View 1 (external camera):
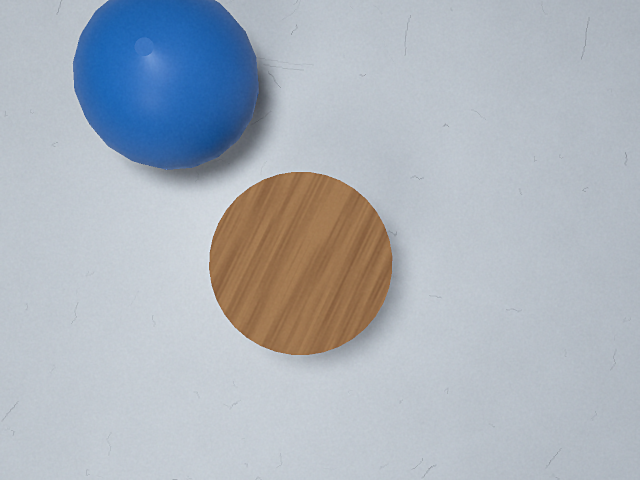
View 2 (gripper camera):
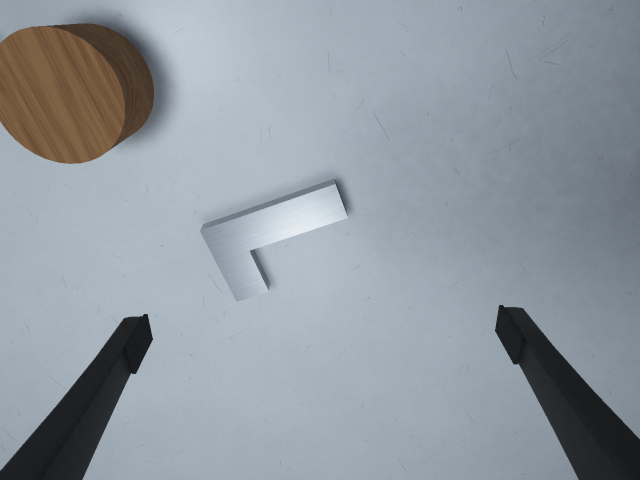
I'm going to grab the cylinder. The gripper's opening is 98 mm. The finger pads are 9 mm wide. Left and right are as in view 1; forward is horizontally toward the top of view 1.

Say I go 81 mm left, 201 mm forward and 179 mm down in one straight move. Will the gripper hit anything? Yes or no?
Yes
